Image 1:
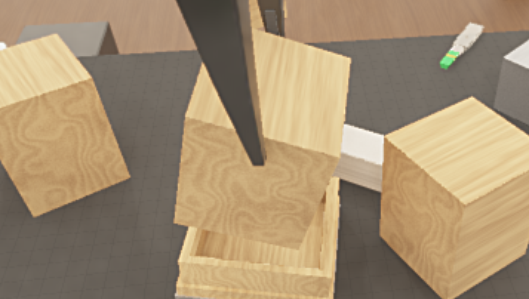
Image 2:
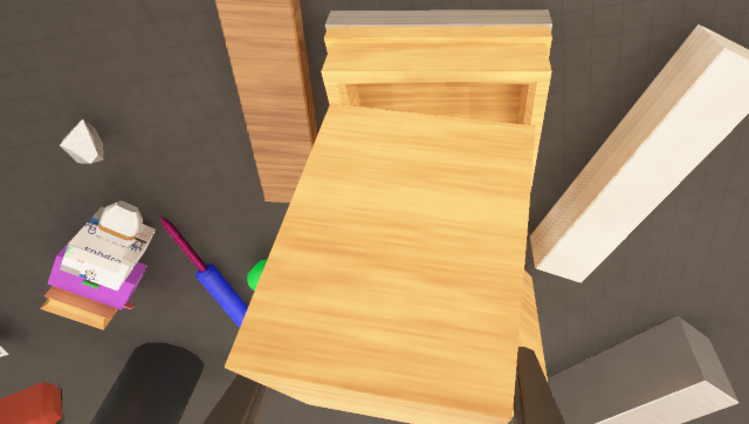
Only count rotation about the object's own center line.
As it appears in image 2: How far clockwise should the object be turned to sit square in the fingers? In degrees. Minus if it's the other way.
1
